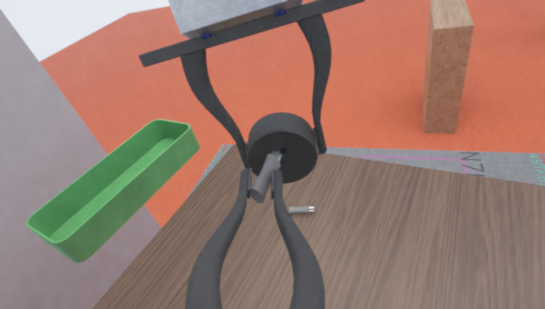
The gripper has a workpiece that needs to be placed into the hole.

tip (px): (277, 153)
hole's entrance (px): (283, 151)
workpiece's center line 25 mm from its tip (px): (258, 191)
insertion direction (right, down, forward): [-0.01, -0.63, 0.77]
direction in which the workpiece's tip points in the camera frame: [0.34, -0.68, 0.65]
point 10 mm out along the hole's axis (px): (284, 164)
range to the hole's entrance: 15.7 cm
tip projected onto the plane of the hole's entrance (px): (277, 152)

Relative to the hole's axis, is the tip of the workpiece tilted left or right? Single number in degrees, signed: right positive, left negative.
20

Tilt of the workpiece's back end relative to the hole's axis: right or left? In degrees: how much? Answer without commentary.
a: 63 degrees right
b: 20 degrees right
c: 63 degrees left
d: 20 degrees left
d

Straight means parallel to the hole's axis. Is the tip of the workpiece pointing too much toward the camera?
Yes

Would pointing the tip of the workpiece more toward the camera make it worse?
Yes

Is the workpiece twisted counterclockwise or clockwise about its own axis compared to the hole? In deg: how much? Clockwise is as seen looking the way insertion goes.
Hard to tell from this view: somewhere between 15 degrees clockwise and 14 degrees counterclockwise. A closer look or another angle would help.
